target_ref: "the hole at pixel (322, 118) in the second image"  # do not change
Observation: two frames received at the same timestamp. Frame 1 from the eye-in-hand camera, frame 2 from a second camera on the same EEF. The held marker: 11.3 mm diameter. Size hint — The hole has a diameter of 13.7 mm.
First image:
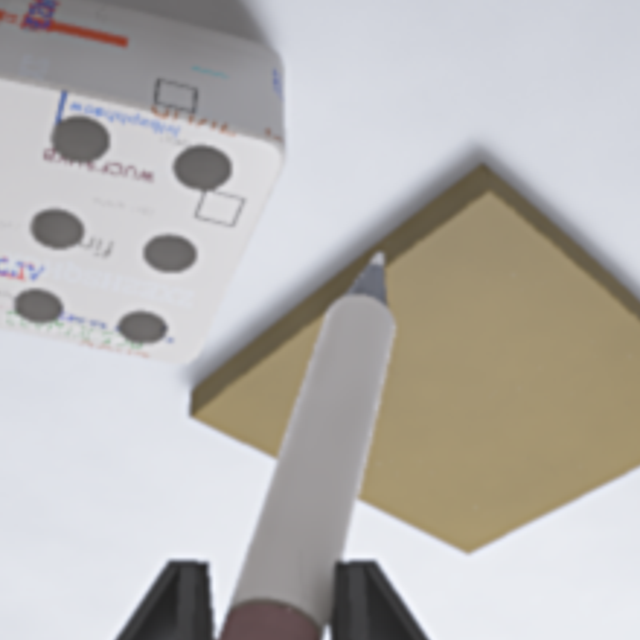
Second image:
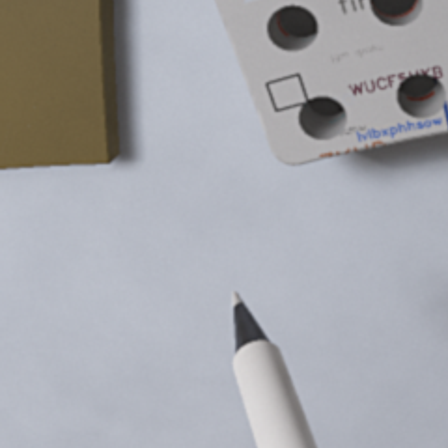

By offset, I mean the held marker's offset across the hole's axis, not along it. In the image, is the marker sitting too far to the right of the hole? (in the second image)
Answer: No
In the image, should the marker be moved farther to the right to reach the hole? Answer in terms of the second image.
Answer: Yes
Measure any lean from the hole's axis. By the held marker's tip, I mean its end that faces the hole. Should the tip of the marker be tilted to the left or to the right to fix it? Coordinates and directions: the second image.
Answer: The tip should be tilted to the right.
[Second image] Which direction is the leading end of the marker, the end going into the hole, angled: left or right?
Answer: left
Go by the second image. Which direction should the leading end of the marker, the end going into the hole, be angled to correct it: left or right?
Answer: right
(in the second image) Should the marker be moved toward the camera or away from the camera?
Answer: toward the camera
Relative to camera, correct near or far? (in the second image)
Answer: Near
